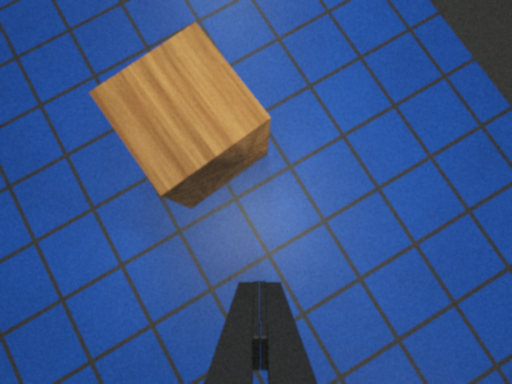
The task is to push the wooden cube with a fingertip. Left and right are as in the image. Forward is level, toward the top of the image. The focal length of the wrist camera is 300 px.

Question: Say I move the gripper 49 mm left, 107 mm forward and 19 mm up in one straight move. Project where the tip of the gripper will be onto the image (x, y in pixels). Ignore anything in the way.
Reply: (134, 19)

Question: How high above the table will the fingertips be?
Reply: 31 mm

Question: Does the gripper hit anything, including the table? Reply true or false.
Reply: true

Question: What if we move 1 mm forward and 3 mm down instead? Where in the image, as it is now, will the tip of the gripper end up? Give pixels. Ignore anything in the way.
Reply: (259, 291)
